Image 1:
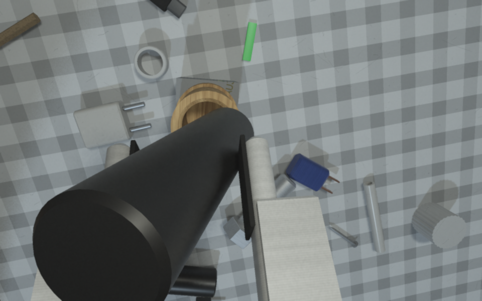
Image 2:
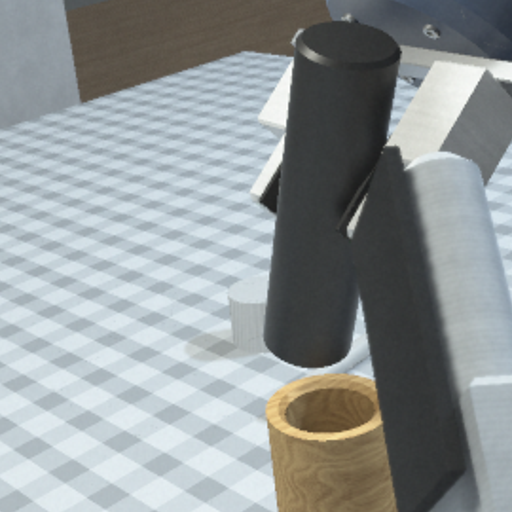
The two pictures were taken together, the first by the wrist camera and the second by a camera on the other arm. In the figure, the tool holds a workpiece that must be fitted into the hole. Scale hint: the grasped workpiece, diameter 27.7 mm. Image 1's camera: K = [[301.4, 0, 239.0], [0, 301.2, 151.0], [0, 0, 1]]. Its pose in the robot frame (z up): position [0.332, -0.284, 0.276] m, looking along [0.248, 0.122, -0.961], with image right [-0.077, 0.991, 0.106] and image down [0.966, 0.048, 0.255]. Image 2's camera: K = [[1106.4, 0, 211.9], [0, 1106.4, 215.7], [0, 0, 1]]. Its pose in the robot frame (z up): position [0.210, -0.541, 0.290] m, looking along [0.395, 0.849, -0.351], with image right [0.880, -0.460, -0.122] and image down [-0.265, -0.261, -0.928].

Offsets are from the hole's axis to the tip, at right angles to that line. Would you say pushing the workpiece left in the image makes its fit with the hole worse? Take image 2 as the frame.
Yes
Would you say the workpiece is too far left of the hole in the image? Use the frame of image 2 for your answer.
Yes
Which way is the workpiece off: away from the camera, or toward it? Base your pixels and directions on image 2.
away
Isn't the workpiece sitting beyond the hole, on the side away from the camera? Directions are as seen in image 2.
Yes
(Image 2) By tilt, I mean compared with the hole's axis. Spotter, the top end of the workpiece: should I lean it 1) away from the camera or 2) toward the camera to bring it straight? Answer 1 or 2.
1
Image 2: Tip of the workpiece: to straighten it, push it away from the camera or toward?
Toward
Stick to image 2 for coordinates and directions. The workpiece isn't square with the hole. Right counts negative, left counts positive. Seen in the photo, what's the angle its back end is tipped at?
-11°
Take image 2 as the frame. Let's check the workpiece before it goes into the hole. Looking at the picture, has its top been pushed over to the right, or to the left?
Right
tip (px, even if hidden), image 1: (227, 134)
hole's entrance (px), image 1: (207, 127)
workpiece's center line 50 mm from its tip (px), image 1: (193, 167)
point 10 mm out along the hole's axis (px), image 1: (207, 130)
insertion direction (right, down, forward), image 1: [-0.11, -0.26, 0.96]
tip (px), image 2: (306, 341)
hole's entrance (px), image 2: (329, 405)
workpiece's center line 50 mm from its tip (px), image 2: (325, 208)
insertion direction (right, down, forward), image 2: [0.12, 0.93, 0.35]
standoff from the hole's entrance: 18.2 mm
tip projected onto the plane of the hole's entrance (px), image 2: (312, 392)
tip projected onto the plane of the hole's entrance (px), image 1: (224, 128)
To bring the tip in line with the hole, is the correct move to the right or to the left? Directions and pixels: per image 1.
left
